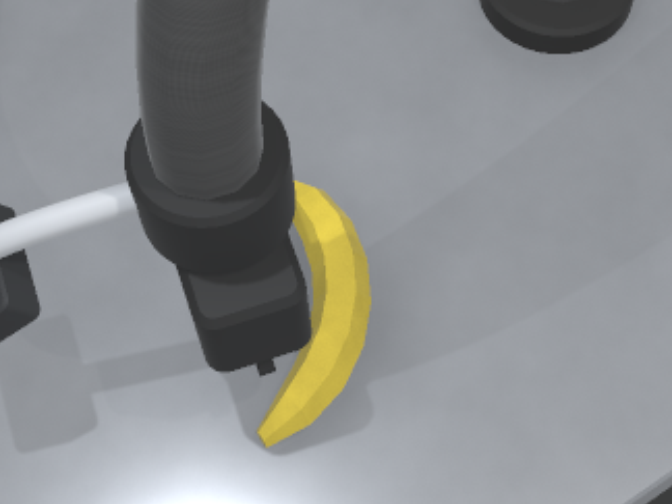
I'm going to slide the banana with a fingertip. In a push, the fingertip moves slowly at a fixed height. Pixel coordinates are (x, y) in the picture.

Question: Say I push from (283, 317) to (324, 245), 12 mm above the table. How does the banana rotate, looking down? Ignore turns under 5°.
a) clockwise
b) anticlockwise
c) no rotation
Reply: a
